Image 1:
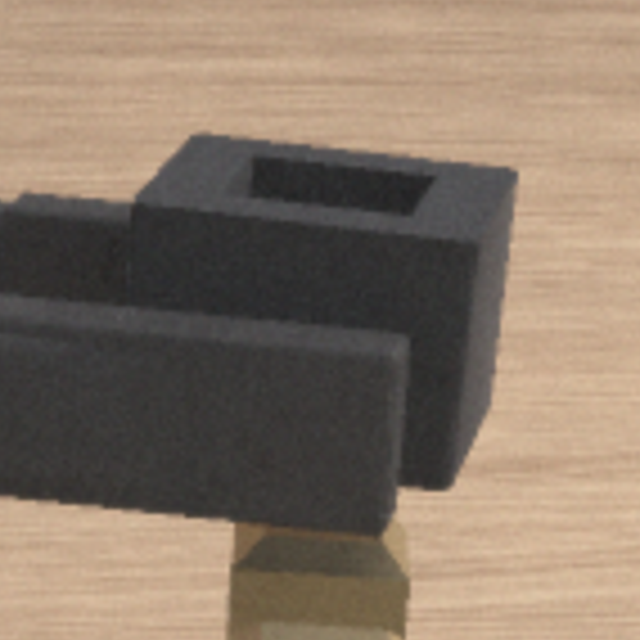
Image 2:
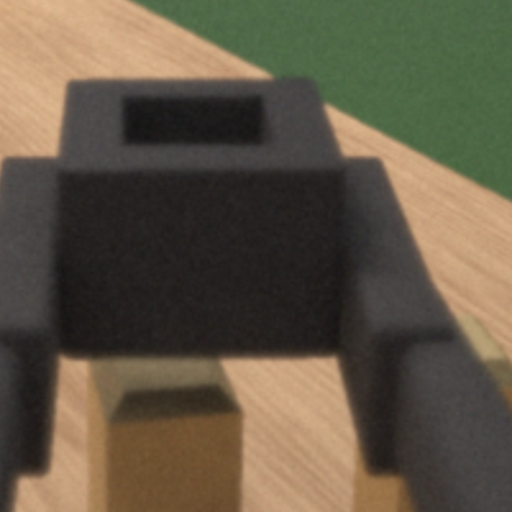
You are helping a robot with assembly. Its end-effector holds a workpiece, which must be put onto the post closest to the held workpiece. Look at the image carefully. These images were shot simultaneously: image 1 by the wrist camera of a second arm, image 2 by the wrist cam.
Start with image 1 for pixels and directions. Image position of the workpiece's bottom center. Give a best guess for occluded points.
(306, 428)
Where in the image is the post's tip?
(323, 521)
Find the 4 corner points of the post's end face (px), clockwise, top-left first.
(263, 499), (381, 507), (384, 543), (263, 535)
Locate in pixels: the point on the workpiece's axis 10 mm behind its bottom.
(320, 287)
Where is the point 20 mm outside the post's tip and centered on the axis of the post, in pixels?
(347, 243)
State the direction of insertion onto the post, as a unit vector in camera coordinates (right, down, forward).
[-0.05, 0.90, 0.44]
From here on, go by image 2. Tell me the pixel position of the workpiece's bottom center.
(194, 297)
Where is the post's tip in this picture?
(162, 363)
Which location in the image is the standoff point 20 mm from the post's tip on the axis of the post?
(163, 163)
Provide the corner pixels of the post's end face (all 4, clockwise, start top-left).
(109, 345), (198, 337), (217, 383), (124, 391)
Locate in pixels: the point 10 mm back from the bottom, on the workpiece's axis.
(195, 195)
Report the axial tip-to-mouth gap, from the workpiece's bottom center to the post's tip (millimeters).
7.5
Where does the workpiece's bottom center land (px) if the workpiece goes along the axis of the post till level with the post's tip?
(193, 371)
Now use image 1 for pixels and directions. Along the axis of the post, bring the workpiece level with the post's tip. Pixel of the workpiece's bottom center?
(297, 530)
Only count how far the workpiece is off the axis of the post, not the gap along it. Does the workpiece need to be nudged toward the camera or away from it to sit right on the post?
Away from it
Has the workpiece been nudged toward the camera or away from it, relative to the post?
Toward it
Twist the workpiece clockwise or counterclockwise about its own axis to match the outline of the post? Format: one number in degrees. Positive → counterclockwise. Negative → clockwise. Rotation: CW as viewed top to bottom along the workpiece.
9
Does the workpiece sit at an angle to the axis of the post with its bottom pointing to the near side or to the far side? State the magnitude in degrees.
0 degrees
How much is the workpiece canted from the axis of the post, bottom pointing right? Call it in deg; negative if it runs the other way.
-1
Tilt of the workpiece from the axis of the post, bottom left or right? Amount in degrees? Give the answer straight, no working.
1 degree left
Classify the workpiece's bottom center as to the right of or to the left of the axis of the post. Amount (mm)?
1.8 mm left
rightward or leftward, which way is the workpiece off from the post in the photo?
leftward
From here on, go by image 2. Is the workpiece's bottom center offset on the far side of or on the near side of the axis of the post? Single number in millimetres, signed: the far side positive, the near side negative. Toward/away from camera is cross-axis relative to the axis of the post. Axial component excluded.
-1.3
